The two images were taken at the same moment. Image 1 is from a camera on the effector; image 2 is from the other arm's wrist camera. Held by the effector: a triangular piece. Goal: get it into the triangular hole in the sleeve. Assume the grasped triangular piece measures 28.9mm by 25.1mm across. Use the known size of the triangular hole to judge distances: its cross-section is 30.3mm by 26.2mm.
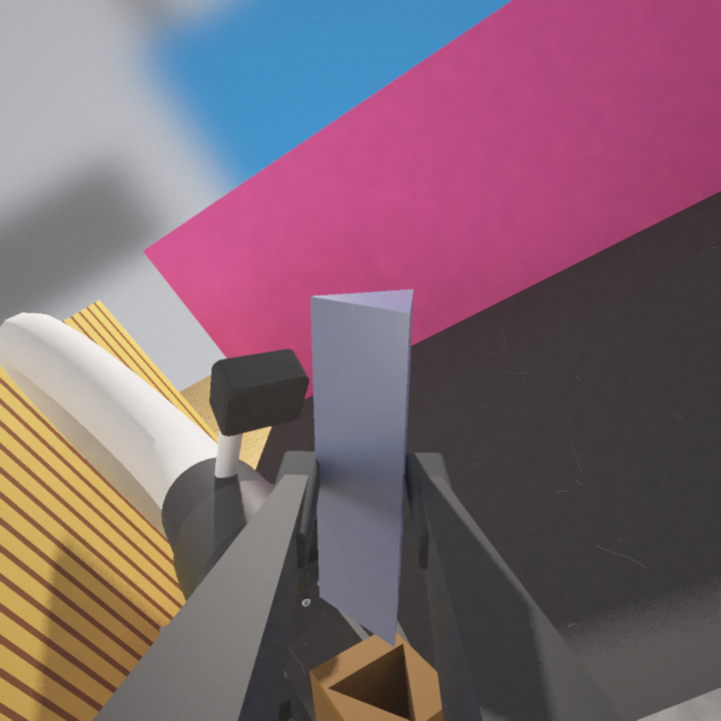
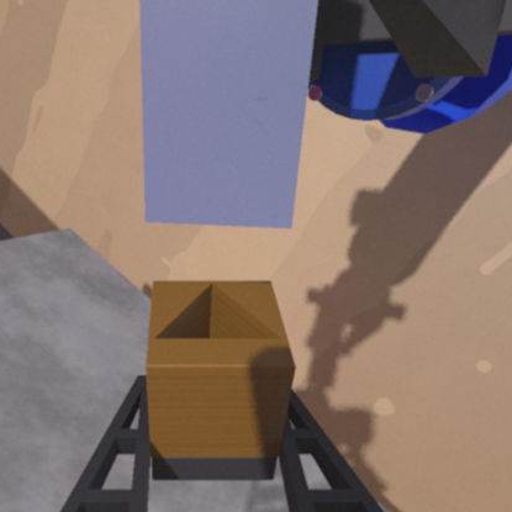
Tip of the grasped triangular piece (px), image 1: (371, 602)
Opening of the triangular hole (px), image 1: (381, 682)
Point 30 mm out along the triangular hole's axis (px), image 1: (373, 598)
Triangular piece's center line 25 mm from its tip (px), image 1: (372, 538)
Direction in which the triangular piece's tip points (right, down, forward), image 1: [-0.01, 0.94, 0.34]
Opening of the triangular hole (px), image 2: (216, 317)
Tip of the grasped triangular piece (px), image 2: (221, 217)
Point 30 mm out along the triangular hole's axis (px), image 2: (222, 199)
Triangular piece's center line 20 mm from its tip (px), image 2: (226, 110)
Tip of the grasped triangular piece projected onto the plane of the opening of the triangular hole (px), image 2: (214, 322)
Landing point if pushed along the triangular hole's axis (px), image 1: (379, 677)
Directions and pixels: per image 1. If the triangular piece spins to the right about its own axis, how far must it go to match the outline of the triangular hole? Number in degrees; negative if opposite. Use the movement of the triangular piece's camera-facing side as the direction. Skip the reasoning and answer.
10
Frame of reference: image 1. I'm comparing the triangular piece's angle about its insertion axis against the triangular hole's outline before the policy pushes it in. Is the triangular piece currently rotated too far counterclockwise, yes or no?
No.
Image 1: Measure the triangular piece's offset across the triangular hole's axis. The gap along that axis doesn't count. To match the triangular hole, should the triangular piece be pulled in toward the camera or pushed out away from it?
Pulled in
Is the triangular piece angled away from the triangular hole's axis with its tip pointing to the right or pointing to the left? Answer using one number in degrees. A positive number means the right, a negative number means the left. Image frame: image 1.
-5
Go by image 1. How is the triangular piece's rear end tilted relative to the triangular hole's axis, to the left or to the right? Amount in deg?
5° right
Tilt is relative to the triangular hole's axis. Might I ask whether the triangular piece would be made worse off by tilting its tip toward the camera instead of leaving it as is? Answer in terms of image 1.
No
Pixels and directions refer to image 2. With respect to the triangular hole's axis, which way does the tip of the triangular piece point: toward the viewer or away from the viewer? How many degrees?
12° toward
